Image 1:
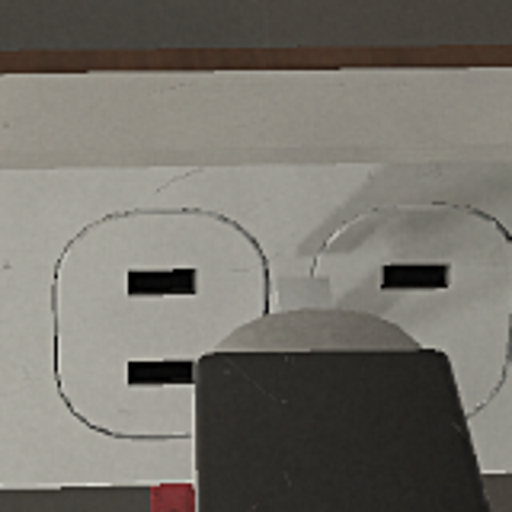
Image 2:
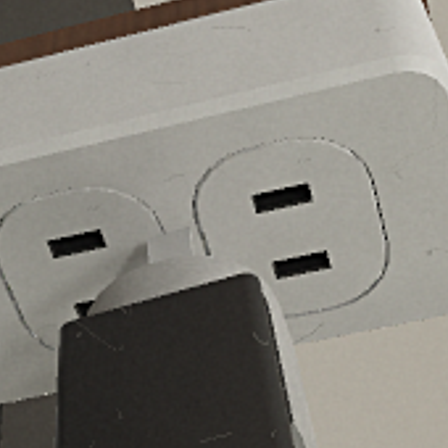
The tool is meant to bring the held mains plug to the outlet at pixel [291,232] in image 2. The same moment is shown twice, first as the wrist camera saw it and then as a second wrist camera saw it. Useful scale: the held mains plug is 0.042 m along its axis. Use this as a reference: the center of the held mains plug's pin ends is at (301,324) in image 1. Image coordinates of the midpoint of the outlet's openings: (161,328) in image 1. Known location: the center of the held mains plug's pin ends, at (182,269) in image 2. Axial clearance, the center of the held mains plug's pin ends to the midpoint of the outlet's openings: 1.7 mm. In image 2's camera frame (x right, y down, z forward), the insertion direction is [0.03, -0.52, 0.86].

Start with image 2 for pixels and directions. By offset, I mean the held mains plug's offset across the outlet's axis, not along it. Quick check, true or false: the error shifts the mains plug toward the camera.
False

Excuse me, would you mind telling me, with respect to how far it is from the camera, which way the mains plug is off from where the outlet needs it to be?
Too far from the camera

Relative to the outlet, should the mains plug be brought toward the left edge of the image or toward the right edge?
It should be brought toward the right edge.

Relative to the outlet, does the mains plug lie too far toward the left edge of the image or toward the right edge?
It lies too far toward the left edge.

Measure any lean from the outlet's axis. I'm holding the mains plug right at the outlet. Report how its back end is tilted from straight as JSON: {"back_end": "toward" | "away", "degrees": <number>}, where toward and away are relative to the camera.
{"back_end": "toward", "degrees": 4}

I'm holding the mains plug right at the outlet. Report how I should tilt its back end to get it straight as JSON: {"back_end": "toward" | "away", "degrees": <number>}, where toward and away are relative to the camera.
{"back_end": "away", "degrees": 4}

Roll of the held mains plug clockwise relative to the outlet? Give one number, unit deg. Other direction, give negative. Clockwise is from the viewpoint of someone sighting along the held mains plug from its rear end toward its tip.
-2
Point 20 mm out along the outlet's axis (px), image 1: (171,426)
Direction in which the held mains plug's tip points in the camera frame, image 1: [-0.01, -0.44, 0.90]
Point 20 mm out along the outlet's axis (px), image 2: (307,328)
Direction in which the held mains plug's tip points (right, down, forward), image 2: [-0.01, -0.44, 0.90]
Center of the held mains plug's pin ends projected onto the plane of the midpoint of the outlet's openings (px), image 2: (181,261)
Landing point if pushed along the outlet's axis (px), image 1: (299,317)

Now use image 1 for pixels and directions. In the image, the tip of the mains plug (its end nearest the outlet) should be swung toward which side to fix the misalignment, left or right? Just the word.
left

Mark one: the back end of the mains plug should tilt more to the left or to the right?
right
